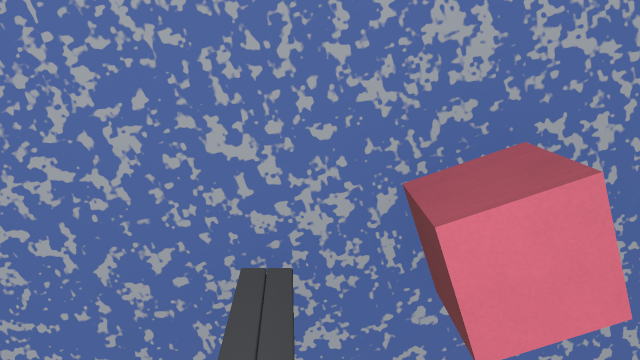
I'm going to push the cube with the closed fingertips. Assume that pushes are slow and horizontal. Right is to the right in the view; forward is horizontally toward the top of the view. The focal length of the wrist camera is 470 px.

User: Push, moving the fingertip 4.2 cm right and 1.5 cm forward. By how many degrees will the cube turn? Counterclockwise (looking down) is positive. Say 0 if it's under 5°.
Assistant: 0
